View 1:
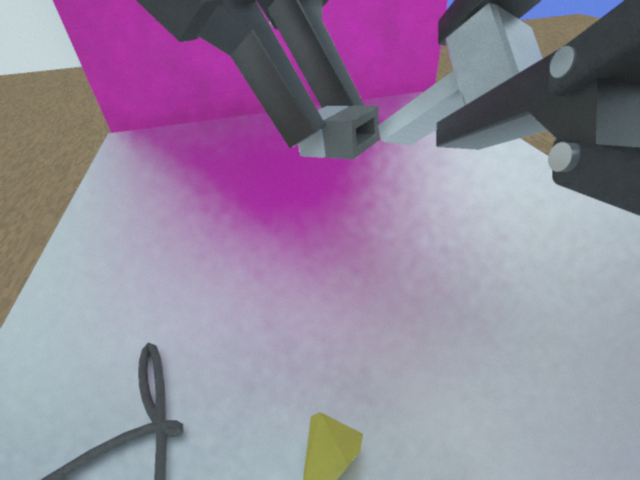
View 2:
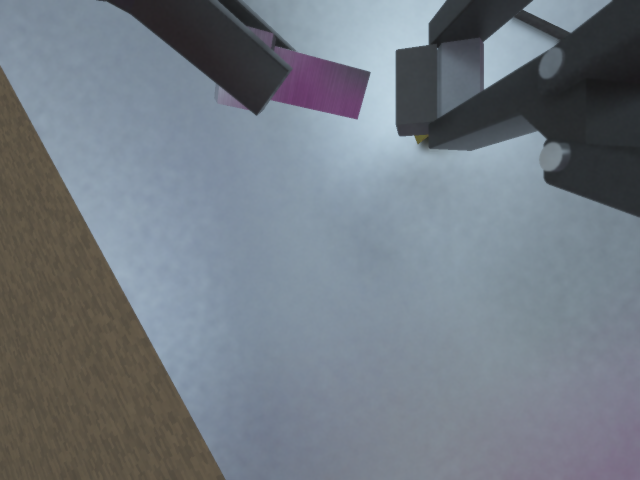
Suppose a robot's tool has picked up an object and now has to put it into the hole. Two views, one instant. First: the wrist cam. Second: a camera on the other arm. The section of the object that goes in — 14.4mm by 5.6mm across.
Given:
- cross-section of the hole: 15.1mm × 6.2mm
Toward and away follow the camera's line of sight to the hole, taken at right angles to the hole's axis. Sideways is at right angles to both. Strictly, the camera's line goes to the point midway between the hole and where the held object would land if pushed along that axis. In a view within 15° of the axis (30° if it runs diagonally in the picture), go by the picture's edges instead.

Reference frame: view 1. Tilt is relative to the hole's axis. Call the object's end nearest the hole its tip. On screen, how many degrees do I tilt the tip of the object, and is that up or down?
29°, up
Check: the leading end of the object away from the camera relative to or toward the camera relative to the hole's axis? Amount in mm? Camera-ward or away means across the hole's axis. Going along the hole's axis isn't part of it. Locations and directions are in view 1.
Toward, 1 mm
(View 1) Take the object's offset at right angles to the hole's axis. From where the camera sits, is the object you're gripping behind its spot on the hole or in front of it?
In front
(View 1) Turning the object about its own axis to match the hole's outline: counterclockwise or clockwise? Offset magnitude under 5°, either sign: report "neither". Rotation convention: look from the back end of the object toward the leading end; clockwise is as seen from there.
Counterclockwise
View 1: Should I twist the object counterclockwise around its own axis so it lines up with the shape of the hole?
Yes
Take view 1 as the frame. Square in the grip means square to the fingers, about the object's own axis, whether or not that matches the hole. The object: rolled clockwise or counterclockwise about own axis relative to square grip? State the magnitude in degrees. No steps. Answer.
Counterclockwise, 4°
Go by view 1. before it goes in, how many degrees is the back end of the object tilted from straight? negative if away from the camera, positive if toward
+18°
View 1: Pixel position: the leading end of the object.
[394, 136]
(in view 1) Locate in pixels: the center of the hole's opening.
[366, 131]
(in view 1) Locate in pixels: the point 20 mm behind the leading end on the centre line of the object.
[443, 103]
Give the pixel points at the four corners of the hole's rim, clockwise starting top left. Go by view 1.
[356, 128], [375, 117], [376, 134], [357, 146]
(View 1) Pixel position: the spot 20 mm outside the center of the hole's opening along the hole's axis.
[421, 132]
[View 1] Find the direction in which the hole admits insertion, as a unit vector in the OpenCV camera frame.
[-0.84, -0.17, 0.52]
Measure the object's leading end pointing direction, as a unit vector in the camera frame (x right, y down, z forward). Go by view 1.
[-0.57, 0.26, 0.78]
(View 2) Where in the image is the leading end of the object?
[361, 95]
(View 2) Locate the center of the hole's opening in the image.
[396, 95]
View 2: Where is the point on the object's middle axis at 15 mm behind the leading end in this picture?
[316, 84]
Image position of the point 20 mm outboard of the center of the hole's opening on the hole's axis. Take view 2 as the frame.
[334, 102]
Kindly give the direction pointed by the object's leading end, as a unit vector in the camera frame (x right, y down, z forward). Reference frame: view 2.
[0.95, 0.11, 0.29]
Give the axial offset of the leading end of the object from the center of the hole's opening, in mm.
11 mm
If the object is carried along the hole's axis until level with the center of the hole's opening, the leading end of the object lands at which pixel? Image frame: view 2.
[397, 91]
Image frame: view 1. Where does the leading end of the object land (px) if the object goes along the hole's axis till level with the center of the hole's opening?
[364, 135]
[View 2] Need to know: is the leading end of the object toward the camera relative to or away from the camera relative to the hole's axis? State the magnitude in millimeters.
Away, 1 mm
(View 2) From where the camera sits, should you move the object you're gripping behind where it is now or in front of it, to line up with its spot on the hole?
In front
